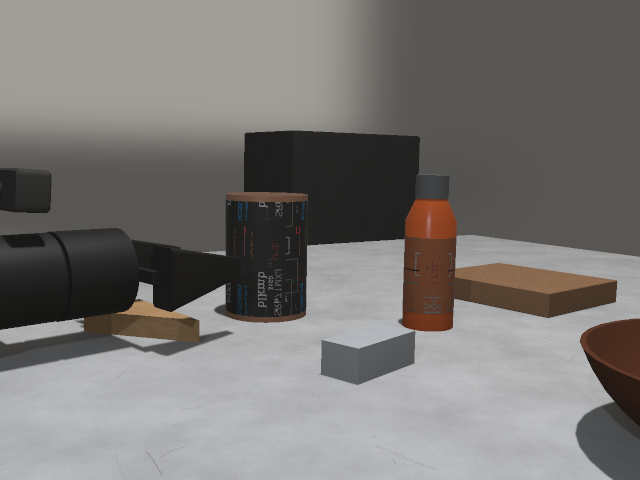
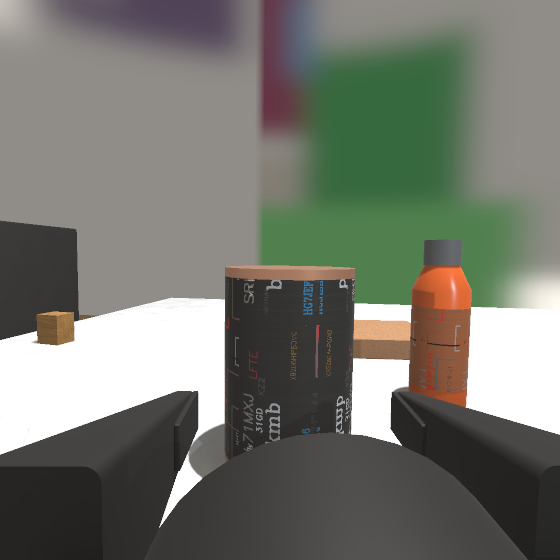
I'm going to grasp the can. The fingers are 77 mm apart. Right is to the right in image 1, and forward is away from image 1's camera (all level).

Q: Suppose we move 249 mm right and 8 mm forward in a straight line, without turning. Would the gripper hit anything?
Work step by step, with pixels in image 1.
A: Path of the gripper's tip: [206, 260] to [498, 264]
Height above the table: 55 mm to 55 mm
After 43 mm, a finger hits the can at [229, 248].
Answer: Yes.
